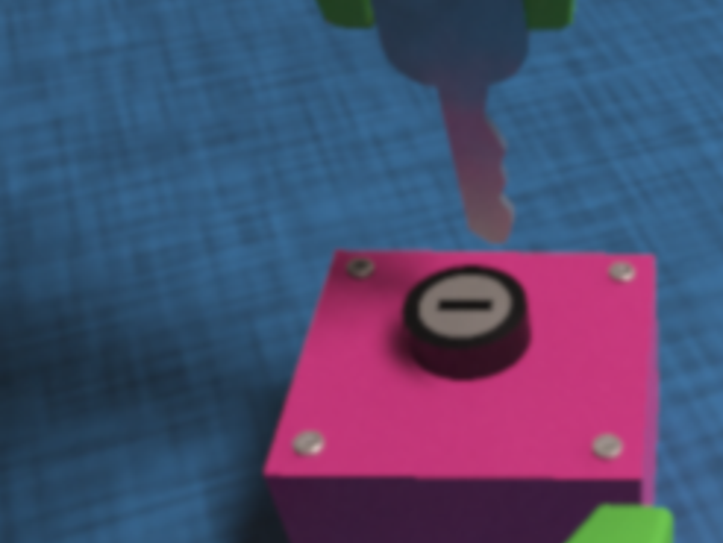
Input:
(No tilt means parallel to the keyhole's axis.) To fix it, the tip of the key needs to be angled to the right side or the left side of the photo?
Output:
It needs to be angled to the left side.

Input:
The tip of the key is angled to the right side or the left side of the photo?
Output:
It is angled to the right side.

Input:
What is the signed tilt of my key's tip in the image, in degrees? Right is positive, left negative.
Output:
2.9°

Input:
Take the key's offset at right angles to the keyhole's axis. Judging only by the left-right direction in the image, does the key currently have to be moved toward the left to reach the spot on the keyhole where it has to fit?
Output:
Yes

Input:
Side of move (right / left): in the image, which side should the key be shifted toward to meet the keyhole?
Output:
Left

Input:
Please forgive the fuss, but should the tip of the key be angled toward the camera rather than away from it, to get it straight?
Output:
No

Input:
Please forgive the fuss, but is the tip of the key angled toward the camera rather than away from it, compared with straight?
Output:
Yes

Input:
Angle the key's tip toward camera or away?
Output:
away

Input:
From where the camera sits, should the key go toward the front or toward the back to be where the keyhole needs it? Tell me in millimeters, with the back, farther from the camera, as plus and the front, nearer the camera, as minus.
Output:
-7.7 mm
